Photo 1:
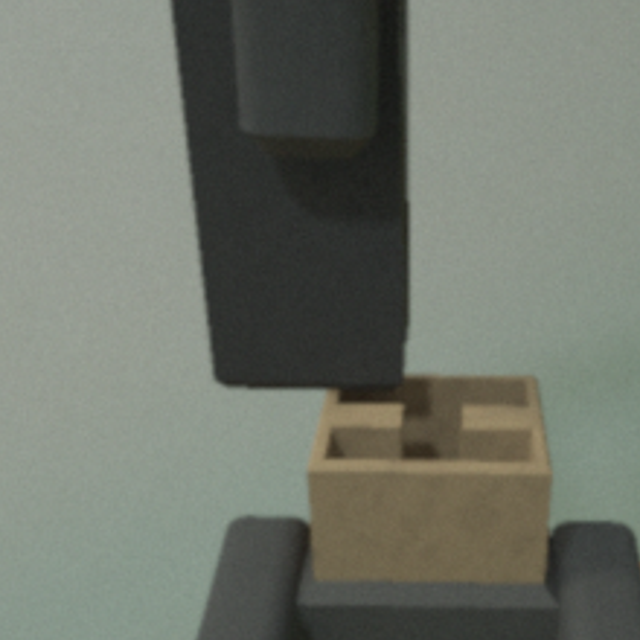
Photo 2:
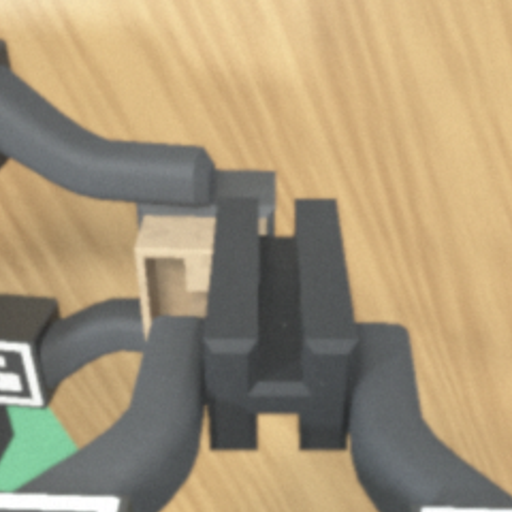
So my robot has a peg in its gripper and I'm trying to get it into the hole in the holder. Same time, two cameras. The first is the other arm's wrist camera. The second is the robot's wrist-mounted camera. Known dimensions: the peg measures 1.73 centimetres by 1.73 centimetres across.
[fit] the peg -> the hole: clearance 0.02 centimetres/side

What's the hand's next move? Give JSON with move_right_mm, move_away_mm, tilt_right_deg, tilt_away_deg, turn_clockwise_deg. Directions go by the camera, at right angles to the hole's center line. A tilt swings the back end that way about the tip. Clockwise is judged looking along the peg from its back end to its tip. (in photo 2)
{"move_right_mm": -10.7, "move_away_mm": 12.3, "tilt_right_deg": -1, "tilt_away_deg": 0, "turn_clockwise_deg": 0}
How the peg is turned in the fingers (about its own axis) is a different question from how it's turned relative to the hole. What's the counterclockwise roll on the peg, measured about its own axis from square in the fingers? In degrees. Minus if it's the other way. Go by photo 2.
0
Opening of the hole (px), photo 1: (431, 416)
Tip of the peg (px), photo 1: (319, 361)
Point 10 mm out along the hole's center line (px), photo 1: (432, 305)
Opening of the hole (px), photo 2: (202, 305)
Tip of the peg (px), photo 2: (276, 246)
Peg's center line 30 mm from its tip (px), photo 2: (279, 367)
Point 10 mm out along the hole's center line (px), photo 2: (197, 341)
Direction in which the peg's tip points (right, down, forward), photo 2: [-0.03, -0.65, 0.76]
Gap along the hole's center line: 0.3 mm
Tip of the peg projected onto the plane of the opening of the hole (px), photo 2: (276, 245)
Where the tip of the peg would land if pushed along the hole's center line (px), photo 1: (319, 364)
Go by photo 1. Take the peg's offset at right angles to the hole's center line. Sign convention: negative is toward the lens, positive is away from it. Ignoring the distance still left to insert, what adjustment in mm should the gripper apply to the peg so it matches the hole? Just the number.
-12.6
